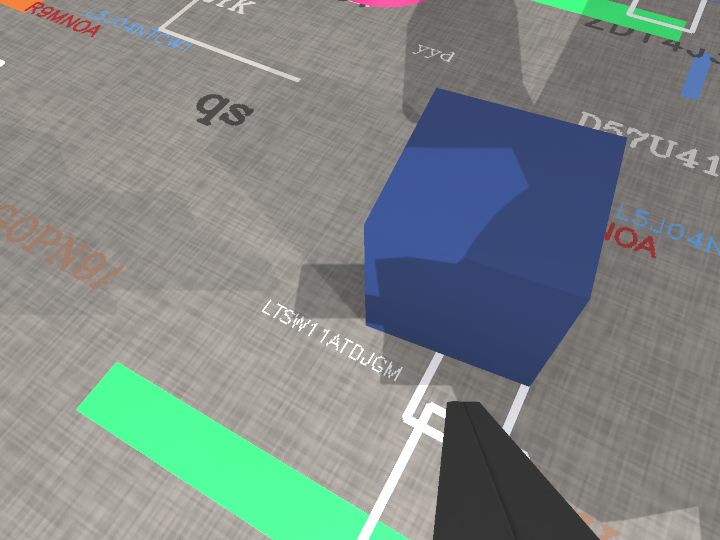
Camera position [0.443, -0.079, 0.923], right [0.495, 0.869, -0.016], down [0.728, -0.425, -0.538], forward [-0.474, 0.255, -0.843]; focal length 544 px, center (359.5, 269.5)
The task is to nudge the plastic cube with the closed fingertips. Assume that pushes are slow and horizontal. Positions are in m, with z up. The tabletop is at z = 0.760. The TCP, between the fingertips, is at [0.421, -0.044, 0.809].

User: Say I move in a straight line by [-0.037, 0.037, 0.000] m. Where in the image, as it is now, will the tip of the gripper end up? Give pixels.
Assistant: [494, 226]

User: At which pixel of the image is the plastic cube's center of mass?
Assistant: [483, 240]

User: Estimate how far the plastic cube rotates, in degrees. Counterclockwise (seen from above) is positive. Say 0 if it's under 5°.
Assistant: 0

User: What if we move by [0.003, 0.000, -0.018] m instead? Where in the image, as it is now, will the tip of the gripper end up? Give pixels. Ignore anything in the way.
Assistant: [457, 448]

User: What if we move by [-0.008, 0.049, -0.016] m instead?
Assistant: [585, 316]

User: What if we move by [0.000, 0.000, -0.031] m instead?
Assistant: [444, 451]

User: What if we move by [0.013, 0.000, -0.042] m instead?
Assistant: [468, 506]

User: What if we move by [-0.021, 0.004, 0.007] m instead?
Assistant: [425, 311]

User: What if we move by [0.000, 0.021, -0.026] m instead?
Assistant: [513, 405]

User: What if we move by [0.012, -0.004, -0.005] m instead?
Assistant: [476, 477]
